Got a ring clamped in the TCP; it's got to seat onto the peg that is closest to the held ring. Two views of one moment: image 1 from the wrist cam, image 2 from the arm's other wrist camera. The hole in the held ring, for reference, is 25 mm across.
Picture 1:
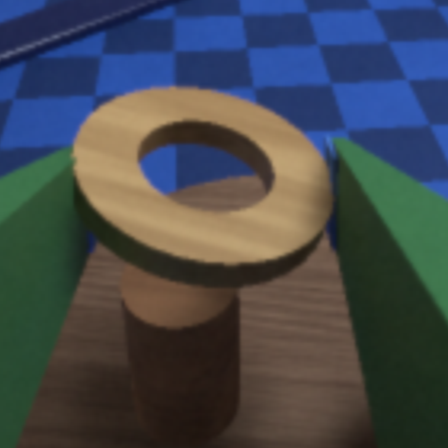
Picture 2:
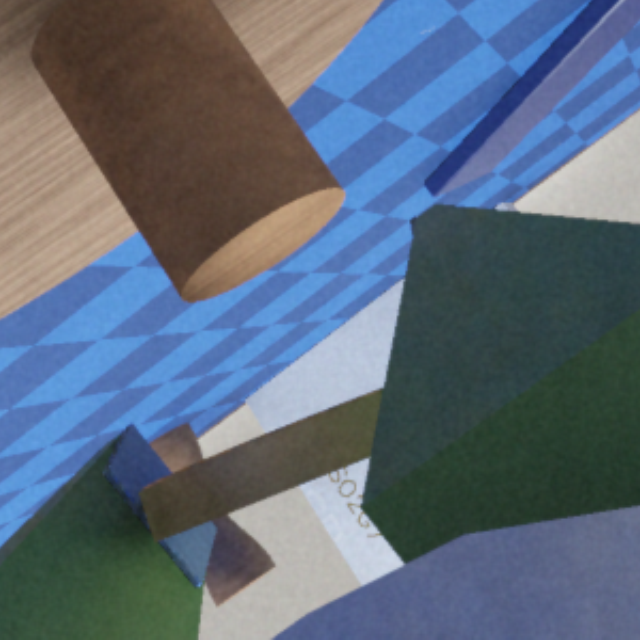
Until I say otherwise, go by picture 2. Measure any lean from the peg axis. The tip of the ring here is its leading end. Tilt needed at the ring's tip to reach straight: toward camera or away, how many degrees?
Away, 2.9°
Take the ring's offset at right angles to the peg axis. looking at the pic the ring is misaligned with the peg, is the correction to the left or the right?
to the right
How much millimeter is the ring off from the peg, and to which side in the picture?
3.9 mm to the left
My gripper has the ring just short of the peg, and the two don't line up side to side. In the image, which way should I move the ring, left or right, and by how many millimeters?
Right, 3.9 mm
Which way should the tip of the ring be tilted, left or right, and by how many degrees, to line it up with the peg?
Left, 13.0 degrees
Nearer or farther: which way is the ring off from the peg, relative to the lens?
Farther
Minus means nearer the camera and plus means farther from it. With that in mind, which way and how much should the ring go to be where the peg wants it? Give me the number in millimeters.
-3.5 mm
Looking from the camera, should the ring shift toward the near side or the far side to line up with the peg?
Near side
